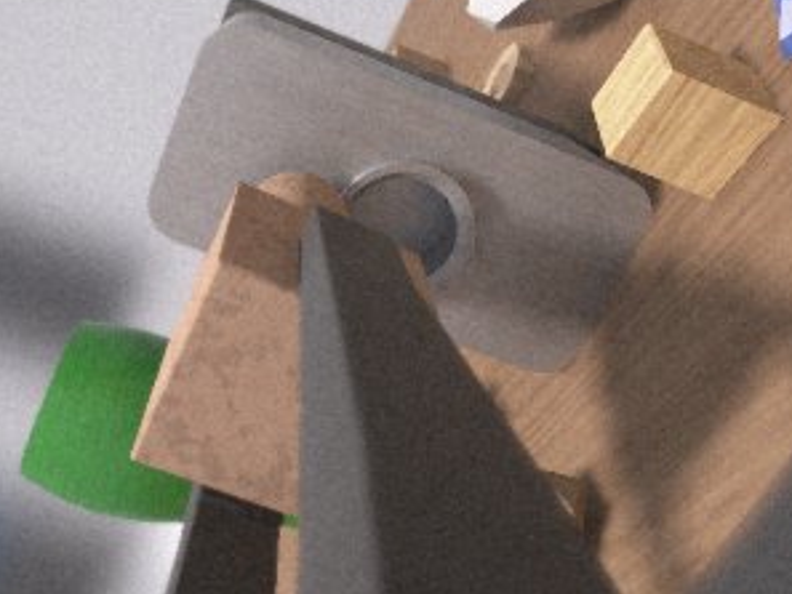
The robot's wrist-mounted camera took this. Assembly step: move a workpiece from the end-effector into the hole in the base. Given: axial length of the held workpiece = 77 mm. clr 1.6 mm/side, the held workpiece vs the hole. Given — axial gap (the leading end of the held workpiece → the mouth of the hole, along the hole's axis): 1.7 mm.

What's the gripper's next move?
Tilt the workpiece's rear end 2 degrees towards the camera, pivoting on its leading end. Shift the workpiece 24 mm right and 9 mm away from the camera. Then guide it straight in.
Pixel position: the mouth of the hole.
(402, 234)
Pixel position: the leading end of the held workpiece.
(295, 219)
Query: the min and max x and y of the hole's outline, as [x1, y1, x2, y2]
[346, 180, 458, 287]
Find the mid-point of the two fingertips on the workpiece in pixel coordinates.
(292, 346)
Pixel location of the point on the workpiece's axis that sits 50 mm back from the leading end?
(290, 319)
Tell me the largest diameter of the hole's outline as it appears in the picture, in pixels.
113 px
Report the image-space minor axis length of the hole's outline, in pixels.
105 px
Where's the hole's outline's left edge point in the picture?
(347, 244)
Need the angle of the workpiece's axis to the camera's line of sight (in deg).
20 degrees
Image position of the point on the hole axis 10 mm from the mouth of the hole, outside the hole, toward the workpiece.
(408, 249)
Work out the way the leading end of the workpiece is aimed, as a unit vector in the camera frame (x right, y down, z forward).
[-0.01, -0.34, 0.94]
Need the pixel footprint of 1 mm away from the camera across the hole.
4.0
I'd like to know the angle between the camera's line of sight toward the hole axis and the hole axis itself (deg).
20 degrees
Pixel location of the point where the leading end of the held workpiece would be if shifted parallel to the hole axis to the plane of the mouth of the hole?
(296, 217)
